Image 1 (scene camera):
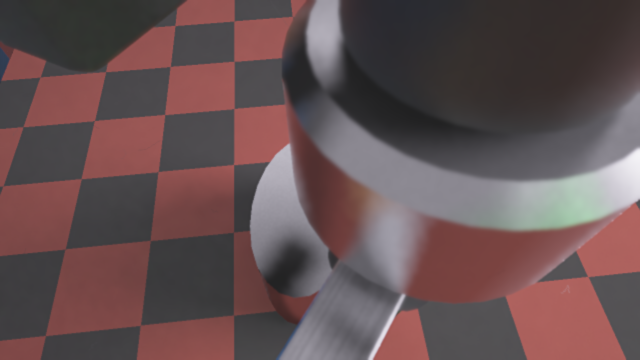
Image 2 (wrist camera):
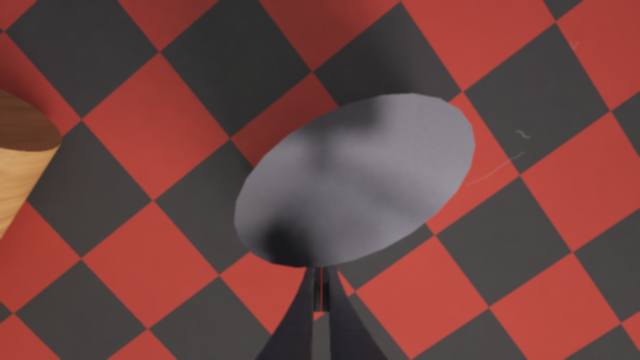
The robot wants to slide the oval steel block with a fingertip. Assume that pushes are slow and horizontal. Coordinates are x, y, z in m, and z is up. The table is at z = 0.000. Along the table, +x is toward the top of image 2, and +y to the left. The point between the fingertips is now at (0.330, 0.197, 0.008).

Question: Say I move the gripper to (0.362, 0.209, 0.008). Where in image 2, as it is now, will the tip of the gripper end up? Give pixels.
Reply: (286, 189)

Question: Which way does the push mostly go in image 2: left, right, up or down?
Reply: up

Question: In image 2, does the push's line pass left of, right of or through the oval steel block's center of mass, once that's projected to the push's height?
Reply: Left of it

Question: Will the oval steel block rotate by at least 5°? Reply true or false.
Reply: true
